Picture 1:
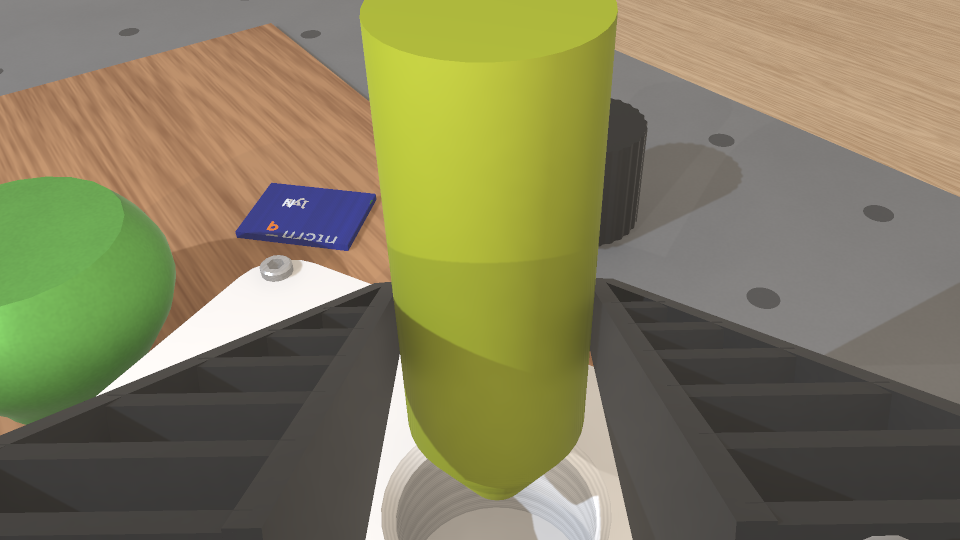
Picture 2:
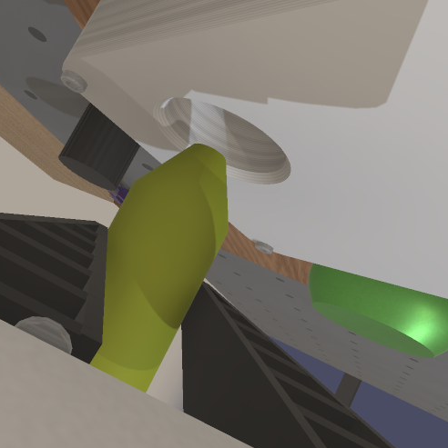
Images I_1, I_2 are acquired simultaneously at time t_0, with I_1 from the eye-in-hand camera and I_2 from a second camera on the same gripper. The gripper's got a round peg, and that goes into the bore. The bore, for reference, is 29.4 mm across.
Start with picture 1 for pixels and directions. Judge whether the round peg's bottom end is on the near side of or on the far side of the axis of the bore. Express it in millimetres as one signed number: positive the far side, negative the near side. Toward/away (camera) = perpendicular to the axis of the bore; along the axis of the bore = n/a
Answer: 4.2
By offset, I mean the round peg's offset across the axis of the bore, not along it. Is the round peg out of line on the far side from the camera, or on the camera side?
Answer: On the far side from the camera, 4.2 mm.
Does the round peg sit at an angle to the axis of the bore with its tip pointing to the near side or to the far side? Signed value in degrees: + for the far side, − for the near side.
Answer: 0
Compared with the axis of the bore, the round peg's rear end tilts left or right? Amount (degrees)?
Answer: 0°
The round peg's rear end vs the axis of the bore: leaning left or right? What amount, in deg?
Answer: 0°
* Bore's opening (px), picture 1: [495, 505]
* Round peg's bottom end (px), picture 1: [497, 475]
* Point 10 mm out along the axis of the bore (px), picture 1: [494, 462]
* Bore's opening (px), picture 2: [218, 144]
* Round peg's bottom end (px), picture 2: [208, 154]
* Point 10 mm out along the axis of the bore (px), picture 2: [198, 183]
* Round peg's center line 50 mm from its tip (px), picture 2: [105, 349]
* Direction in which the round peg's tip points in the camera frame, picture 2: [0.47, -0.88, 0.12]
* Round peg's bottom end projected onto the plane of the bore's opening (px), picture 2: [211, 148]
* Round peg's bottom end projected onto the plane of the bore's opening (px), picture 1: [497, 481]
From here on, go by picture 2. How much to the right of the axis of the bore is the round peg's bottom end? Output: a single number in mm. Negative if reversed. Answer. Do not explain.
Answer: -1.1
